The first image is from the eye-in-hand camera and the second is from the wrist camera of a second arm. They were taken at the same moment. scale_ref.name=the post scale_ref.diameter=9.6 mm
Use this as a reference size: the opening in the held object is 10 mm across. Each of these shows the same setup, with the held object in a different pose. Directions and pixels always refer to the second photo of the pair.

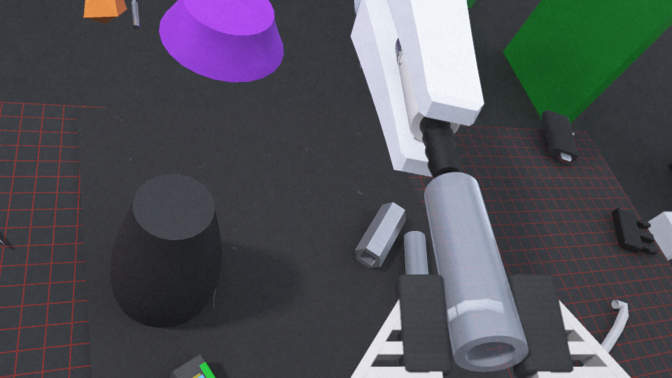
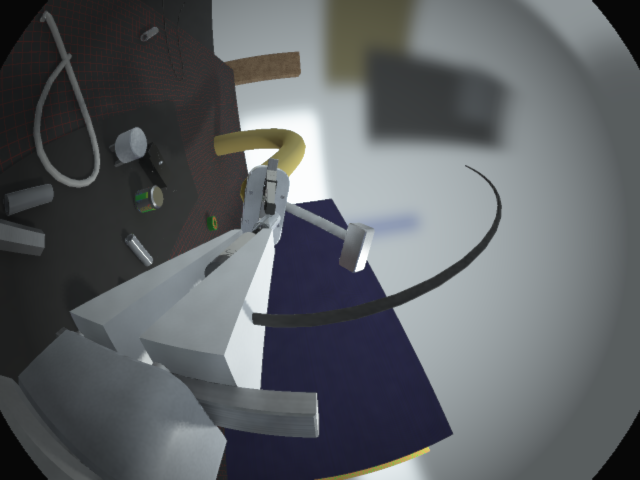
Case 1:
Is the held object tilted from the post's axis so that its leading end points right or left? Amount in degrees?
0°
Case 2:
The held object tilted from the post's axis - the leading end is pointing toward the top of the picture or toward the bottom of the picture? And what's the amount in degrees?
0°
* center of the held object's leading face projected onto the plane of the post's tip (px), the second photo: [259, 233]
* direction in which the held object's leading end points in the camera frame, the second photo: [-0.01, 0.31, -0.95]

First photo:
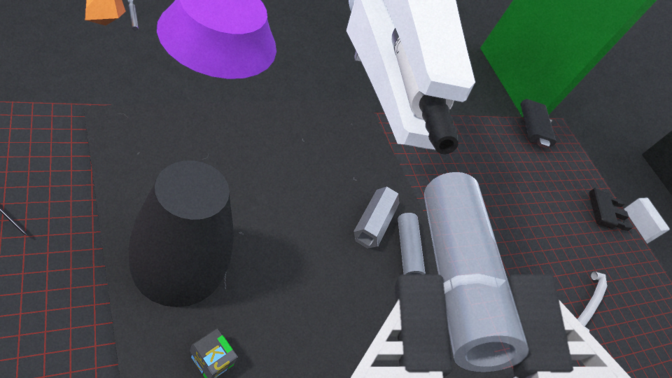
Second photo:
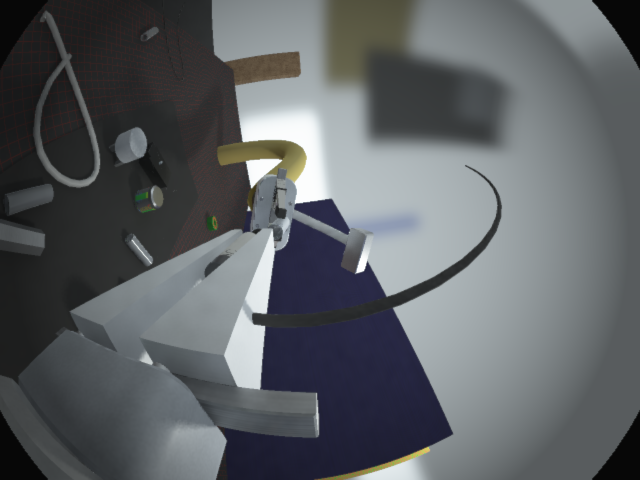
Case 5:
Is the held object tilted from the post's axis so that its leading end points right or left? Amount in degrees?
right, 1°
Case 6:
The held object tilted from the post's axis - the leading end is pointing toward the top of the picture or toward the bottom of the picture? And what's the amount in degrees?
up, 3°
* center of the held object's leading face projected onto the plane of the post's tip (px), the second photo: [267, 242]
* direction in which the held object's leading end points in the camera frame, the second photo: [0.00, 0.26, -0.96]
